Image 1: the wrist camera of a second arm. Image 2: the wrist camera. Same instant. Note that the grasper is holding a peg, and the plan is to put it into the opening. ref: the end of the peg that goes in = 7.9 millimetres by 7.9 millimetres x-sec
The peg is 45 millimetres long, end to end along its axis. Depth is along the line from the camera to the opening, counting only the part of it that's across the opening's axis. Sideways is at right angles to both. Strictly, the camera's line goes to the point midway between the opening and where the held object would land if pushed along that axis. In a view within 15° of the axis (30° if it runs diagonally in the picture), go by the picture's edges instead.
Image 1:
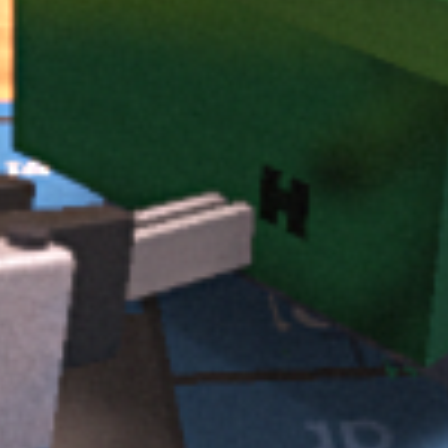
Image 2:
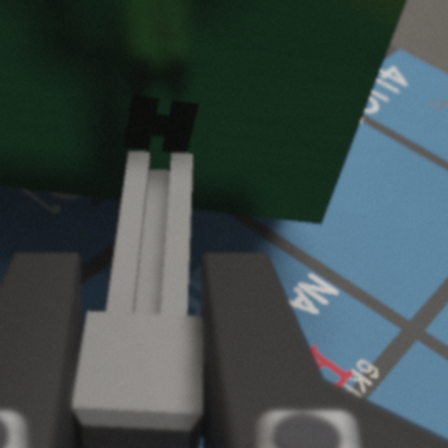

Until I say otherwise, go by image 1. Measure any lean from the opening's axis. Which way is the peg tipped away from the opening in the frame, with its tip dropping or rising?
dropping
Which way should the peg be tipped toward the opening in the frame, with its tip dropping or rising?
rising
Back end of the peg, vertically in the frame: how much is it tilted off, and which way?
8°, up
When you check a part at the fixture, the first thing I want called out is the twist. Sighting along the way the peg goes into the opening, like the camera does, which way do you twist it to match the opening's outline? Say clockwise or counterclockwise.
clockwise
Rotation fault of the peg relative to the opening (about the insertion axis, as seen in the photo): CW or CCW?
CCW
